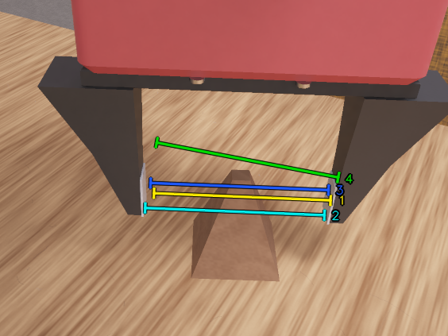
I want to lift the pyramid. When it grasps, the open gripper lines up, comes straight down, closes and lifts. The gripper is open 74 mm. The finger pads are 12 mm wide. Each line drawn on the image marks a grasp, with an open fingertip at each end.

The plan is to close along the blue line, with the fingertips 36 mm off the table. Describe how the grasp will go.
It's held firmly, and lifts cleanly.
